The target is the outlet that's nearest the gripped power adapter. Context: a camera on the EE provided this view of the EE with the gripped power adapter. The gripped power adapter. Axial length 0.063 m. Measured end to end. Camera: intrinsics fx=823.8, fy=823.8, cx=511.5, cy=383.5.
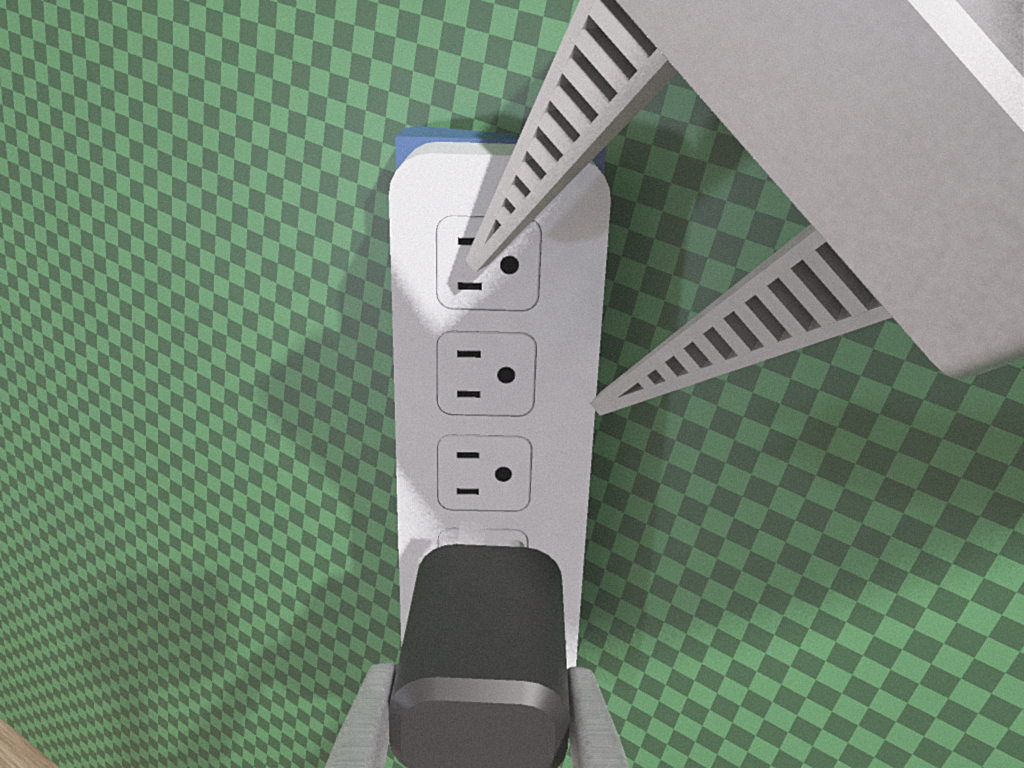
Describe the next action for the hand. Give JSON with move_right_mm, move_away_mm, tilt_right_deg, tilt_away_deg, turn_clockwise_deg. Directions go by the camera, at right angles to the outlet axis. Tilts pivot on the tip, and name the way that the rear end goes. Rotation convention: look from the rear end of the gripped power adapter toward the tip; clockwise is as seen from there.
{"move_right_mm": -2.9, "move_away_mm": 4.8, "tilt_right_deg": 2, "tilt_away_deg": -1, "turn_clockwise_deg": 0}
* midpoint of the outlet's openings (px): [484, 473]
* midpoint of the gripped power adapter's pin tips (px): [492, 545]
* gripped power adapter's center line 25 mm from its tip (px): [487, 609]

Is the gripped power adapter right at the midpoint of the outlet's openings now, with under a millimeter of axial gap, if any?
no
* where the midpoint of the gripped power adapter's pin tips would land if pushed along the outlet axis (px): [494, 460]
